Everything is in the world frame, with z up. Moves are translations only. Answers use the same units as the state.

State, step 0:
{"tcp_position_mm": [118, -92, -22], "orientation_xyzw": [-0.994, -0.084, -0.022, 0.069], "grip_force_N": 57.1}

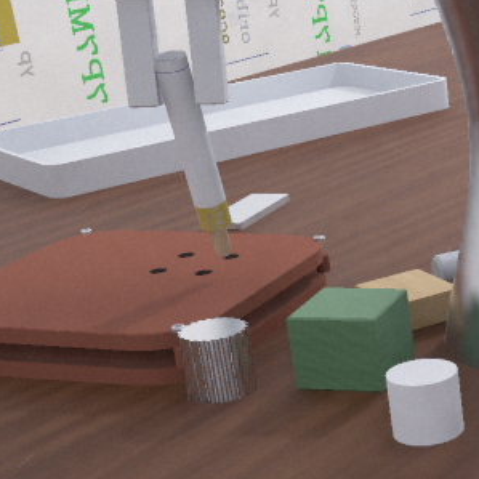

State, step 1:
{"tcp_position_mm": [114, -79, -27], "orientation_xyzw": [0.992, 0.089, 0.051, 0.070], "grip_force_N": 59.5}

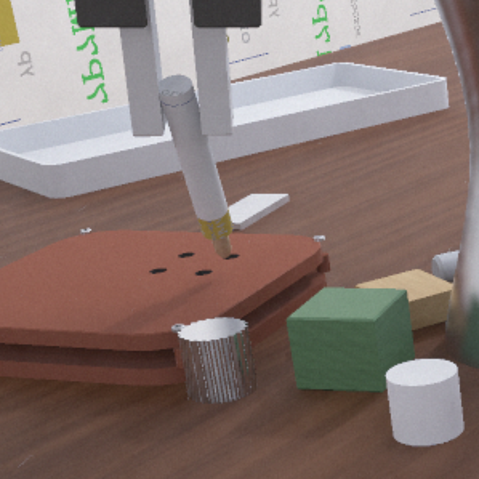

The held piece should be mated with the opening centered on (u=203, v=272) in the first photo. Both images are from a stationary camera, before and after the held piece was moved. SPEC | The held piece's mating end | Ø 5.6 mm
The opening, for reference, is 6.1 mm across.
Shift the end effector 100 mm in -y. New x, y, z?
[114, -179, -27]
